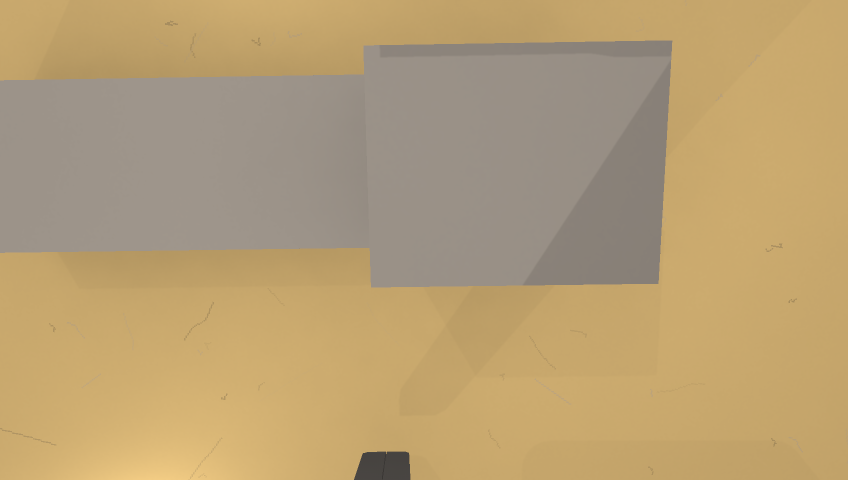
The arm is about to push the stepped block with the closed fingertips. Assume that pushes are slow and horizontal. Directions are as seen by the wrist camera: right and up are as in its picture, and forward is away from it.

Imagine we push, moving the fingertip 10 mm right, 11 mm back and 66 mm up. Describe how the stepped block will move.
It slides, and turns counterclockwise by about 15° (seen from above).

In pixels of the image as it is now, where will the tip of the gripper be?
[432, 149]
